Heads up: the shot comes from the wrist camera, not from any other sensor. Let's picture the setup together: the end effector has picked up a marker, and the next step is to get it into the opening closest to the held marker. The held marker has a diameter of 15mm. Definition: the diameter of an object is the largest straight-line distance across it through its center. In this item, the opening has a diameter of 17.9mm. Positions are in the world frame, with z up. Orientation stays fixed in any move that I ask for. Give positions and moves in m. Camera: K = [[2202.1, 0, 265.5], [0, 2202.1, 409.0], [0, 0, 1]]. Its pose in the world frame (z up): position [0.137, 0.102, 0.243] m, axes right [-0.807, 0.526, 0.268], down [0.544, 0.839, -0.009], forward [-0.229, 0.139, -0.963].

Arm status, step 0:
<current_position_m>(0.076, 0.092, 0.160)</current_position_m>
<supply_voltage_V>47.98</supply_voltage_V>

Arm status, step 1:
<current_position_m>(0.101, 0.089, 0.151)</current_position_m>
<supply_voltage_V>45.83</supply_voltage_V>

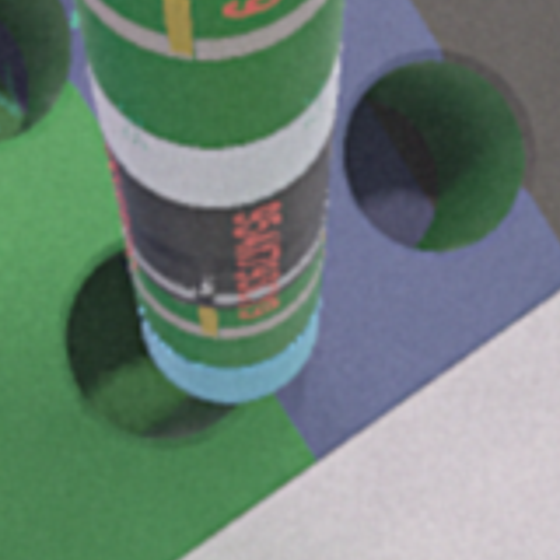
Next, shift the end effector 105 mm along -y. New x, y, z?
(0.101, -0.016, 0.151)
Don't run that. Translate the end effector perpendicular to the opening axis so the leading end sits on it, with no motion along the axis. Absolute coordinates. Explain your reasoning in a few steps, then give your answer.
Now at (0.101, 0.089, 0.151)
Move by (0.004, -0.001, 0.000)
x: 0.101 + 0.004 = 0.105
y: 0.089 - 0.001 = 0.088
z: 0.151 + 0.000 = 0.151
=> (0.105, 0.088, 0.151)
